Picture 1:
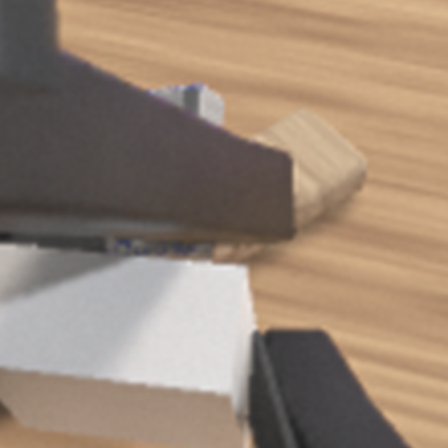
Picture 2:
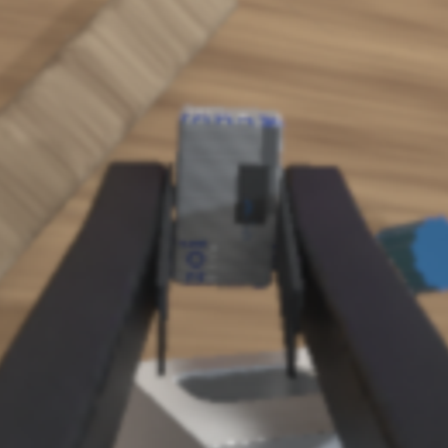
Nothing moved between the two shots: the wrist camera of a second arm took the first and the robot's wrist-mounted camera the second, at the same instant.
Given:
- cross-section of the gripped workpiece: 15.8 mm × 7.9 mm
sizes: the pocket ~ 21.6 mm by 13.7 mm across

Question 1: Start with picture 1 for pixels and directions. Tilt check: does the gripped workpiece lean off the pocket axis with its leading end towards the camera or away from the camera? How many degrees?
8 degrees away
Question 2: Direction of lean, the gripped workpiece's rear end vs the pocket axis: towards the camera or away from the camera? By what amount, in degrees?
8 degrees towards
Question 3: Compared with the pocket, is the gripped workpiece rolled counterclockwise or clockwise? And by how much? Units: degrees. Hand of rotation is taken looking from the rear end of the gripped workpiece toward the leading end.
22 degrees clockwise
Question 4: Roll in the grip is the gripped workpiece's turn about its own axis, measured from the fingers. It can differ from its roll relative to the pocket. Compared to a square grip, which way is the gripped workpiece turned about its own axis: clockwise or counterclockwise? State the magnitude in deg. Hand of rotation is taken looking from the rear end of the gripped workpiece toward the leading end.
0 degrees
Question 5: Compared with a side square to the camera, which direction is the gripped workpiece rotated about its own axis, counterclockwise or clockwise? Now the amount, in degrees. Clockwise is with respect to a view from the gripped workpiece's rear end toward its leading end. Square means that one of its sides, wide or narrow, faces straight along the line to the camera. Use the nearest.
31 degrees clockwise
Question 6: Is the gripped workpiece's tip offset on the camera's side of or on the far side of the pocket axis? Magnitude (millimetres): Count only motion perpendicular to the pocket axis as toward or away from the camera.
13.0 mm to the far side
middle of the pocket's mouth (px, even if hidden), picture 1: (136, 307)
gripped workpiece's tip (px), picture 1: (158, 259)
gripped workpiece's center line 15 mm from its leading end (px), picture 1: (165, 165)
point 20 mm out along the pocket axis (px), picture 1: (156, 177)
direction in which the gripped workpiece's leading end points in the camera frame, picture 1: [-0.08, 0.97, -0.23]
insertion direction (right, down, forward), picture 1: [-0.16, 0.92, -0.36]
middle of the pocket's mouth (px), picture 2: (254, 382)
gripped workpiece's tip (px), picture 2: (220, 279)
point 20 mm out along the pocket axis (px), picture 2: (260, 243)
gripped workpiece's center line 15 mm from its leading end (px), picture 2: (226, 186)
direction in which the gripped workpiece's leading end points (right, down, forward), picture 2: [-0.05, 0.99, 0.14]
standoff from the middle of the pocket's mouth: 12.1 mm
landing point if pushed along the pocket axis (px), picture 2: (217, 357)
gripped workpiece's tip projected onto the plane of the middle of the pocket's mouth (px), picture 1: (147, 334)
